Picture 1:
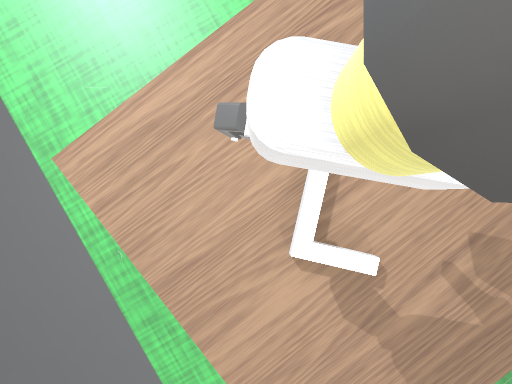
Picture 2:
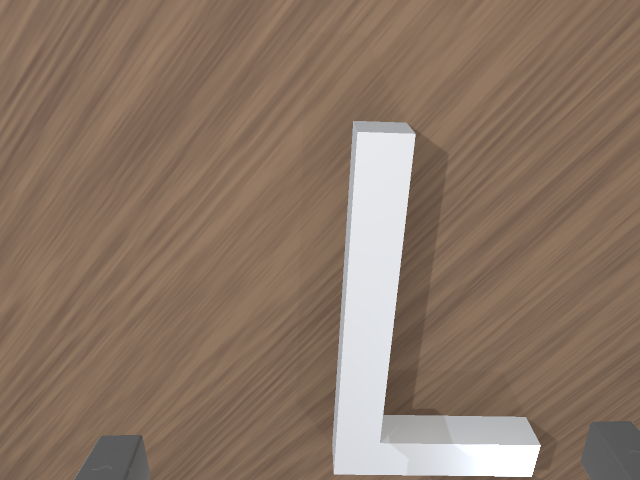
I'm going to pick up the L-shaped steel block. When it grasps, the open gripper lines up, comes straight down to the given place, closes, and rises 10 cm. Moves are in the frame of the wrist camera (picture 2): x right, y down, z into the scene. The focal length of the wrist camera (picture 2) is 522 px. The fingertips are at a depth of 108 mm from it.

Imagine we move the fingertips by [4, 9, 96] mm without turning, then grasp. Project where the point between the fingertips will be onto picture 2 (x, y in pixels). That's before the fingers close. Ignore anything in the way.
[355, 373]

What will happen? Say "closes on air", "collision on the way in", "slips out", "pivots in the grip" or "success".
success

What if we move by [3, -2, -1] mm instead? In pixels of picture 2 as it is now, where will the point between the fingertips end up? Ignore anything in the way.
[380, 443]
